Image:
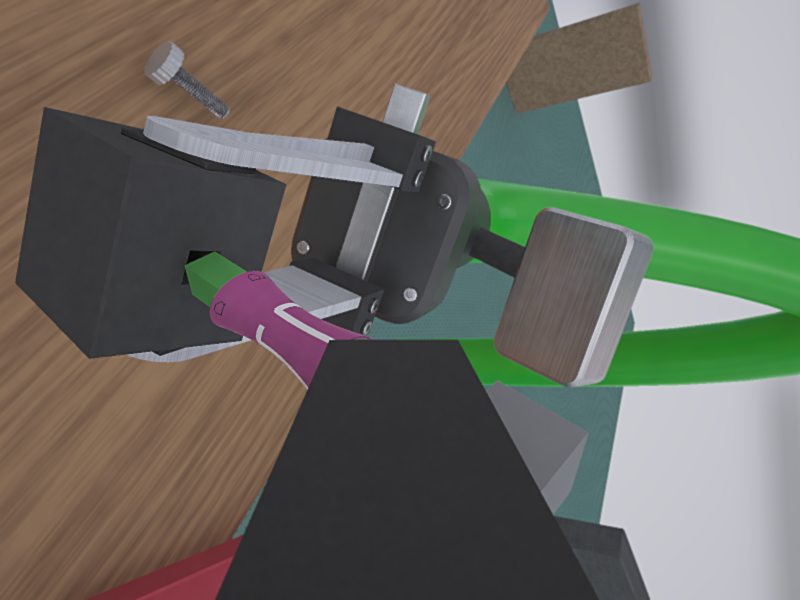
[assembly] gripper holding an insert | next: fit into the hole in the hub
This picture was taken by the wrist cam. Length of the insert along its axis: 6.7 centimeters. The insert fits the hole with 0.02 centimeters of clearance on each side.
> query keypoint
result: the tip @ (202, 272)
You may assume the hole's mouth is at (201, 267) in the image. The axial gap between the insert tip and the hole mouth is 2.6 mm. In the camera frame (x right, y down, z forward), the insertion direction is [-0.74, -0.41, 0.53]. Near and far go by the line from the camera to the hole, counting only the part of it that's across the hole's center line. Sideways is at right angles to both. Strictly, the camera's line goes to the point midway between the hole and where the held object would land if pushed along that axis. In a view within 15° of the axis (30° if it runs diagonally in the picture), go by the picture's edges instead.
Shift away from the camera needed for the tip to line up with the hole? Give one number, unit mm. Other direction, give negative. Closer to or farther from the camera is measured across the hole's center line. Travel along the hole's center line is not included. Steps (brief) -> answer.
Tip at (202, 272), hole at (201, 267)
Gap along the axis ≈ 2.6 mm
Pushed straight in, it lands at (194, 266)
Its miss has a component of 6.5 px toward the camera
Scale that way ≈ 4.44 px/mm
Offset = 6.5 / 4.44 = 1.5 mm
So: 1.5
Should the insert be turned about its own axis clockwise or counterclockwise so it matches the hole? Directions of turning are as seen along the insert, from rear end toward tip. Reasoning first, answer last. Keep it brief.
Across its tip, its midline runs from (187, 279) to (217, 265)
Matched to the hole, that would run from (187, 272) to (217, 272)
So it's rolled about 28° counterclockwise
So: Clockwise
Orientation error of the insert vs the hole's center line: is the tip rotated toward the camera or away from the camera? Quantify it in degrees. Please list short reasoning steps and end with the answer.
If it were straight, the insert would be seen about 42° from end-on
It's seen about 40° from end-on
Its rear end leans 42 - 40 = 2° toward the camera, so its tip points away from the camera
So: Away, 2 deg
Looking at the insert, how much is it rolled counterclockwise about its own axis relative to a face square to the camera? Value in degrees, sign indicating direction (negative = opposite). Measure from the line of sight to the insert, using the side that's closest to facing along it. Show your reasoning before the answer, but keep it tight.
Across its tip, its midline runs from (187, 279) to (217, 265)
Square to the camera, that would run from (192, 286) to (213, 258)
So it's rolled about 34° clockwise
So: -34
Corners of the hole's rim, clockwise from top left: (190, 250), (220, 251), (212, 283), (181, 284)
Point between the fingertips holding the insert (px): (393, 389)
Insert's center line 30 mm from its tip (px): (317, 350)
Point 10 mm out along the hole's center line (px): (235, 290)
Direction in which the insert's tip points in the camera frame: [-0.74, -0.40, 0.55]
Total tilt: 1 deg
